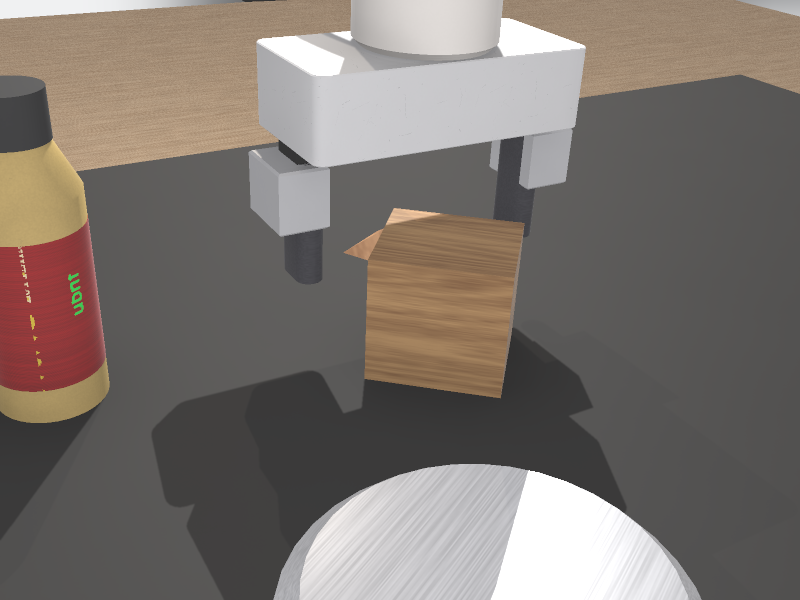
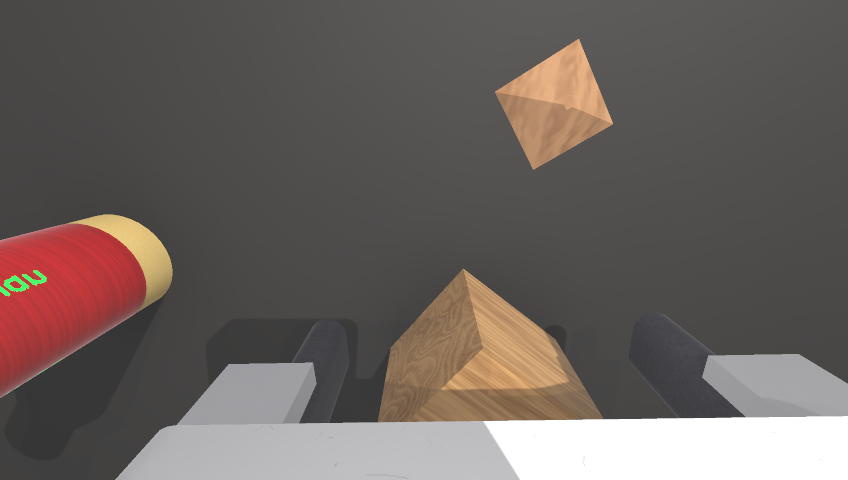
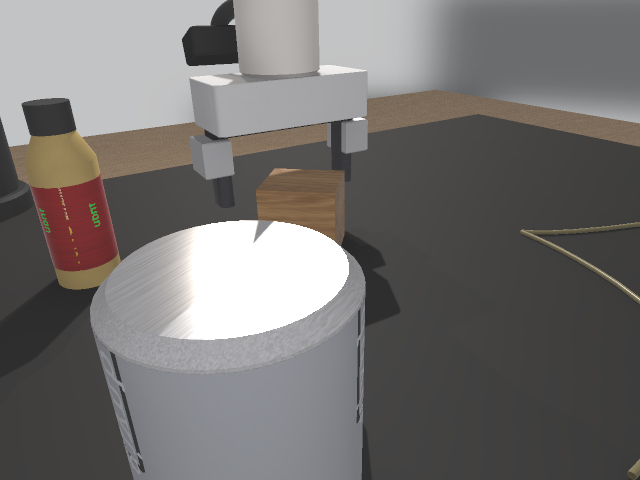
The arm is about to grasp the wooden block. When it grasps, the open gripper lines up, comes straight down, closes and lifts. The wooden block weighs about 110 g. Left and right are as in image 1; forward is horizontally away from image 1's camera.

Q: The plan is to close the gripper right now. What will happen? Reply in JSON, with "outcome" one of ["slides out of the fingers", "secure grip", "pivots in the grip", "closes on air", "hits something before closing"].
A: {"outcome": "slides out of the fingers"}
